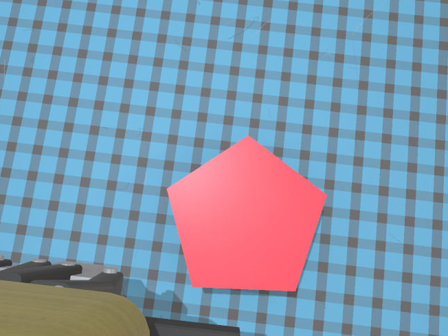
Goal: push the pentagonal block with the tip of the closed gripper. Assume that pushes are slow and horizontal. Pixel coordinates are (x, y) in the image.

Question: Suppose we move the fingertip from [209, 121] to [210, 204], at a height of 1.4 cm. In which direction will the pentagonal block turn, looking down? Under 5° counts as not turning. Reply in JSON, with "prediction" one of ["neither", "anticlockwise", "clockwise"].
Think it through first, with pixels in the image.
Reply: In the image, it goes mostly down.
The center of mass is at [244, 218].
The push's line passes left of the center of mass.
Pushing down, left of the center of mass, turns it counterclockwise.
Answer: {"prediction": "anticlockwise"}
